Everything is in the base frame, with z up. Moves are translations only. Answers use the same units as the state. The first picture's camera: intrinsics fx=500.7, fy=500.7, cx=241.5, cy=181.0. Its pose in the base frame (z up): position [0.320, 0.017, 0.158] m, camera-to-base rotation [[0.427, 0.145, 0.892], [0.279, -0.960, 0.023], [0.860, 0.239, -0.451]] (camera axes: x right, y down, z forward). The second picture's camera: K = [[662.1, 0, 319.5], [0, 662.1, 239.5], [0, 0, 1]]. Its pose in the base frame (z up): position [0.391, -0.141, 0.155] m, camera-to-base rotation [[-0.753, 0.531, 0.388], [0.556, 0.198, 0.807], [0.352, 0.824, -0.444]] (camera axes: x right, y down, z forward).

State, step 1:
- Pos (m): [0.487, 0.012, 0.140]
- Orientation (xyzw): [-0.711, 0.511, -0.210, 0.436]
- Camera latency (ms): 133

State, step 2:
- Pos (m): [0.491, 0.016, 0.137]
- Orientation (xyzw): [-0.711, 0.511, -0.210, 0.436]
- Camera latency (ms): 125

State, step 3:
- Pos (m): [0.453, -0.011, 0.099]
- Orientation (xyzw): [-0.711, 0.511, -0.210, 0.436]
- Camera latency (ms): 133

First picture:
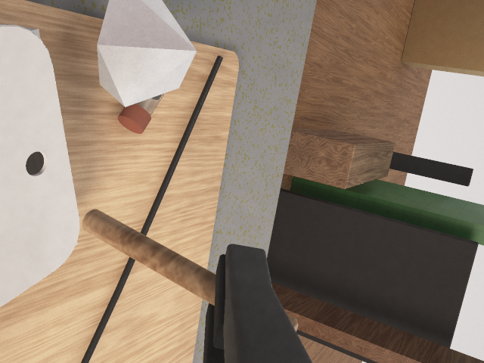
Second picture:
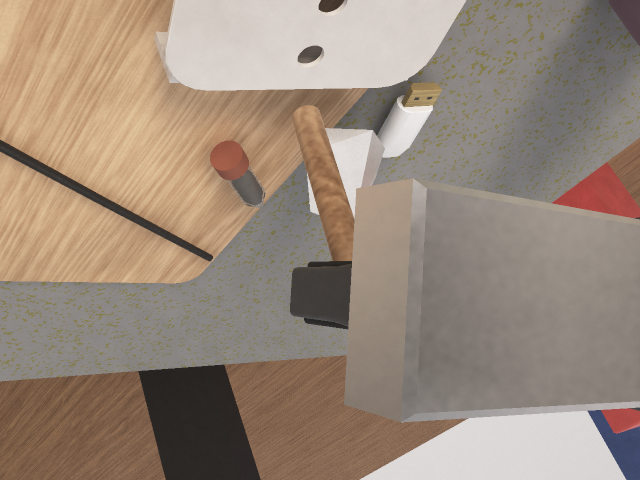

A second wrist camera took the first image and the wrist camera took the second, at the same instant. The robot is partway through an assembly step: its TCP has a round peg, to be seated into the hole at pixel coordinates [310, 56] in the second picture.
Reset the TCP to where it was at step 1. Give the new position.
[0.487, 0.012, 0.140]
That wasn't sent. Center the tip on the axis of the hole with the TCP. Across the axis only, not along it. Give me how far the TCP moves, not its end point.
[-0.005, 0.012, 0.000]
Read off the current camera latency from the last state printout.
133 ms
